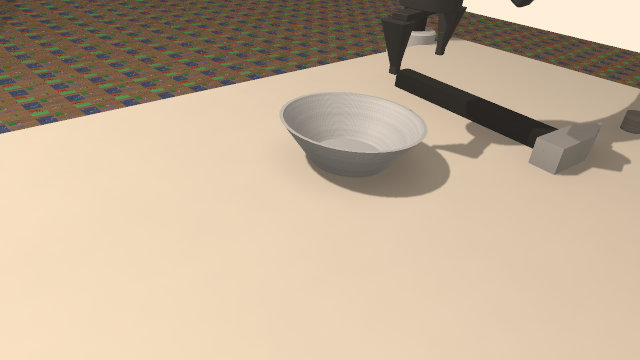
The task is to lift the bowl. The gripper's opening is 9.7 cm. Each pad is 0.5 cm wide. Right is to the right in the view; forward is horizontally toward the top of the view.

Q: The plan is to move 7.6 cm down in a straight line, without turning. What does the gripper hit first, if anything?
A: The bowl
